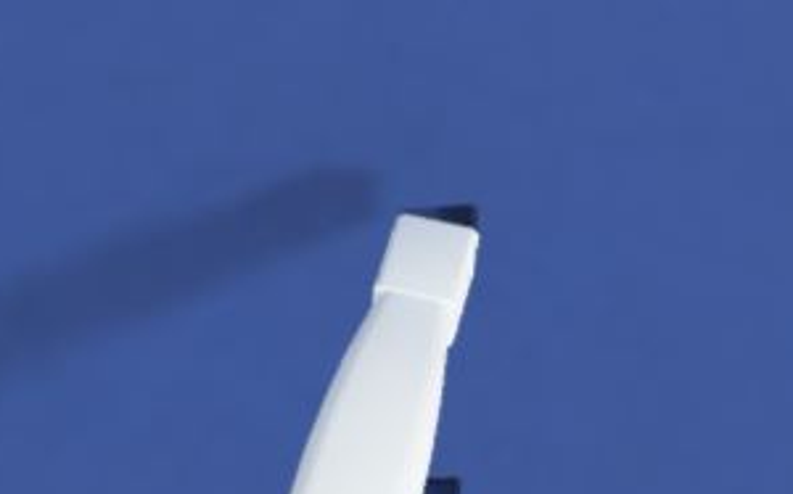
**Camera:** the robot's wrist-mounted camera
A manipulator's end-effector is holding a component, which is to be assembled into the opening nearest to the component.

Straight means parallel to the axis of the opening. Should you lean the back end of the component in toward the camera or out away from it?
toward

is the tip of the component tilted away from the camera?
no

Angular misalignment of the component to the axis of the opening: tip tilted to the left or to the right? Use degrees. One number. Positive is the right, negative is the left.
19

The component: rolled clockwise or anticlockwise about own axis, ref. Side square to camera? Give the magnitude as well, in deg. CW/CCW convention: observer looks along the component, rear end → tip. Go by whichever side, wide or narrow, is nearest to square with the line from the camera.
6° anticlockwise

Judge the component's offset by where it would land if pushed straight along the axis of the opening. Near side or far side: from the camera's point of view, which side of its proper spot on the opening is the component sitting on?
Near side

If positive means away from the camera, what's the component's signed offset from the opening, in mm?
-10.6 mm
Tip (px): (435, 243)
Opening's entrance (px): (437, 233)
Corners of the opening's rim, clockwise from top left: (398, 209), (478, 203), (475, 256), (398, 261)
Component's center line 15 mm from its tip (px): (393, 379)
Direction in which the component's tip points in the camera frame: [0.34, -0.84, 0.42]
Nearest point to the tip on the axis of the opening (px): (447, 317)
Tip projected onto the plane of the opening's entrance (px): (426, 158)
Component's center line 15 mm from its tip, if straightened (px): (450, 372)
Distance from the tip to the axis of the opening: 10.6 mm
